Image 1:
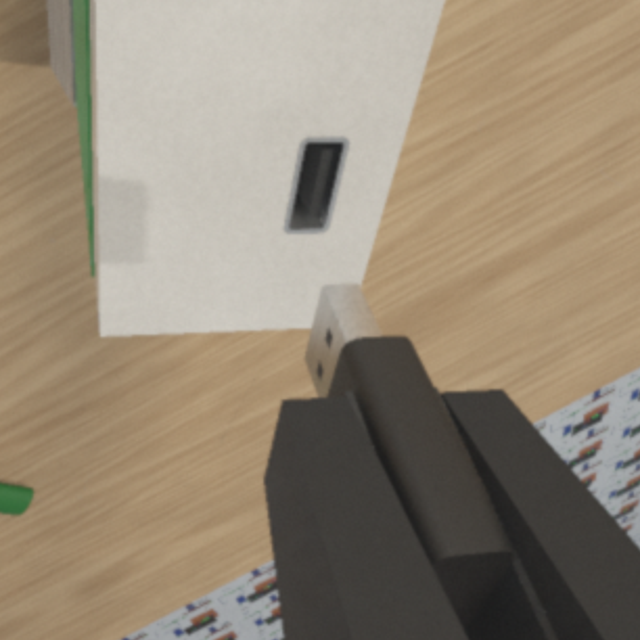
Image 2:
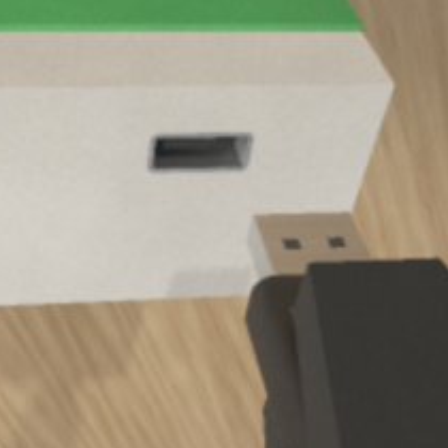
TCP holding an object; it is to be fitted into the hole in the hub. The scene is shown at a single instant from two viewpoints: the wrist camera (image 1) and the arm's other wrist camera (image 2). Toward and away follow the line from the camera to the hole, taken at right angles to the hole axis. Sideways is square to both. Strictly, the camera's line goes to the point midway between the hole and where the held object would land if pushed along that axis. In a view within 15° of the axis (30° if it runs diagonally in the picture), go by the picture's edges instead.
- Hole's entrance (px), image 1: [315, 187]
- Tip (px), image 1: [329, 321]
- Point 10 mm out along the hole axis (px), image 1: [335, 233]
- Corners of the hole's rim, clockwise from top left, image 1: [305, 142], [344, 141], [324, 228], [288, 229]
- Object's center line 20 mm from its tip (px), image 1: [381, 446]
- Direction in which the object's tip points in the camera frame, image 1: [-0.13, -0.74, 0.66]
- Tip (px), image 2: [297, 226]
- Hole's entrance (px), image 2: [200, 152]
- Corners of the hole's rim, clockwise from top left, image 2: [154, 137], [249, 136], [243, 167], [151, 169]
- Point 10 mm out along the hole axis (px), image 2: [214, 201]
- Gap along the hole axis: 15 mm
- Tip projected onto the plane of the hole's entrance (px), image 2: [268, 152]
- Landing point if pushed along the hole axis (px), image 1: [301, 248]

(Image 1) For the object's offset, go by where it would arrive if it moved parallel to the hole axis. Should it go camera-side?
Yes.

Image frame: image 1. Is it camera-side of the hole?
No.

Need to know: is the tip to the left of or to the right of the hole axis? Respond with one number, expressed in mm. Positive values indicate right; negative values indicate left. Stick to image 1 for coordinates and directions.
-5

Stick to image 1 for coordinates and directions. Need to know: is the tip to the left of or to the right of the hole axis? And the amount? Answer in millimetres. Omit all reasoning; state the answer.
5 mm left
